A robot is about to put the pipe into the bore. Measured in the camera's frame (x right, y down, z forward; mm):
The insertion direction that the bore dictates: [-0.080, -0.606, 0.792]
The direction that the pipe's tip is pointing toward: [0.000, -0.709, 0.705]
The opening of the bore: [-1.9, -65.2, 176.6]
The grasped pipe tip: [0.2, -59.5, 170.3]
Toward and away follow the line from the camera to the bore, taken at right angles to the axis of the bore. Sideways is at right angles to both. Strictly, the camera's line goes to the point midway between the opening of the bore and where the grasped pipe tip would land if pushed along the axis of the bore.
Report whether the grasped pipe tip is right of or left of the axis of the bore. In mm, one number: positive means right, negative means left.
1.2

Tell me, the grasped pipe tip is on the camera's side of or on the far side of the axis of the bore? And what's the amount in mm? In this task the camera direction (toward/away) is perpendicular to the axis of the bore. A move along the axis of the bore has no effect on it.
Far side, 1.1 mm

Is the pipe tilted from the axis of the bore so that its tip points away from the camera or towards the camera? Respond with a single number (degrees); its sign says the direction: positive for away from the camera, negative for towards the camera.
-7

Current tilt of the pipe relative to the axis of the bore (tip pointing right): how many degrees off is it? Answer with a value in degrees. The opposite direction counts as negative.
6
